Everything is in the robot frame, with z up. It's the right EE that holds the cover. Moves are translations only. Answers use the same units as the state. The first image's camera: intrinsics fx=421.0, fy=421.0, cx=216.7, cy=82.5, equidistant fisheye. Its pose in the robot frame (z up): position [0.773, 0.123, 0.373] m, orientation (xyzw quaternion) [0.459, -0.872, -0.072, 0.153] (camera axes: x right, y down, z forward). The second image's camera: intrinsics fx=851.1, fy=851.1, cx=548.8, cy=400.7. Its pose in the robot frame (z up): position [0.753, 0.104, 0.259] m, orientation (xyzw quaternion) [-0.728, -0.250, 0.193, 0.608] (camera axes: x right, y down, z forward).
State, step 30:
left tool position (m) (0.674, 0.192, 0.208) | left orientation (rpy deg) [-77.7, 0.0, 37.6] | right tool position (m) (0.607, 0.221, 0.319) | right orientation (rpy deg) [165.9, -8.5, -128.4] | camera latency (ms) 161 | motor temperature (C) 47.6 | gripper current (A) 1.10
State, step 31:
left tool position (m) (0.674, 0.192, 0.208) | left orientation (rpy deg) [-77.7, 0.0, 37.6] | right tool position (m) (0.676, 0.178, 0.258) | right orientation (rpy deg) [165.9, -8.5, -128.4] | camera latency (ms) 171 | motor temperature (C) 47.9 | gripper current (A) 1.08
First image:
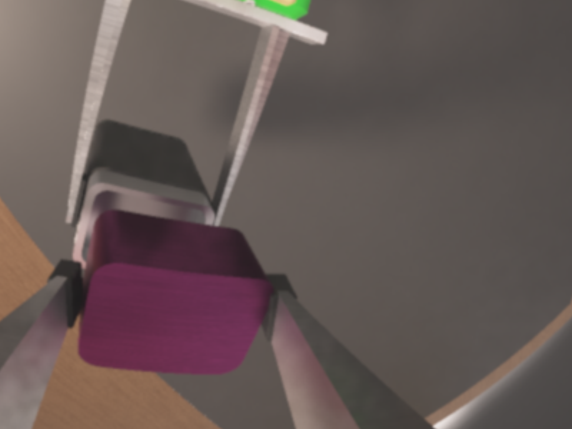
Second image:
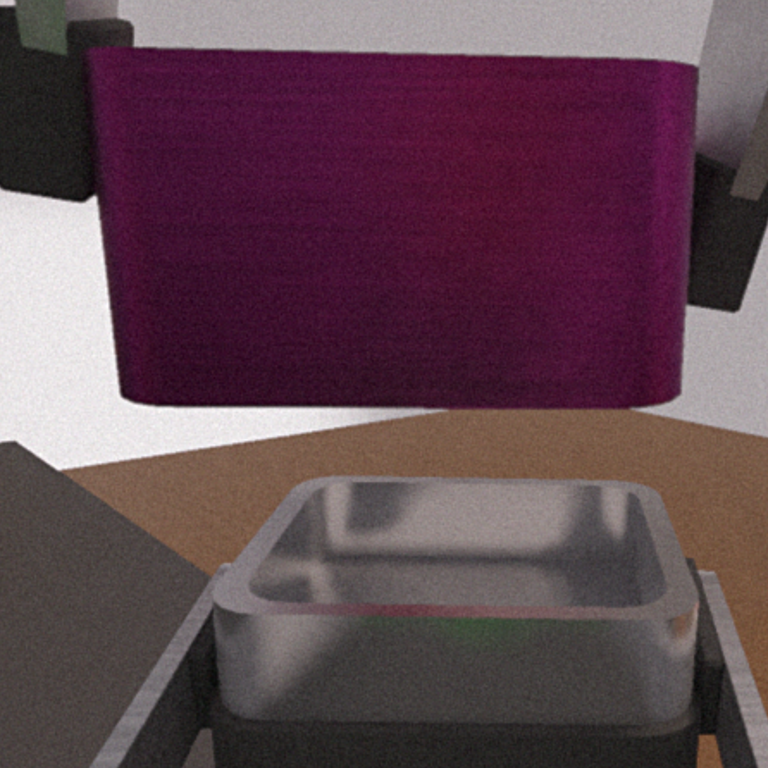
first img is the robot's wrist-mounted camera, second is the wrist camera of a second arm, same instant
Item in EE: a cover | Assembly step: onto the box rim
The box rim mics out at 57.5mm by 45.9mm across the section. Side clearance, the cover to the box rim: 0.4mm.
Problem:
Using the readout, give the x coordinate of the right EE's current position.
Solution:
0.676 m
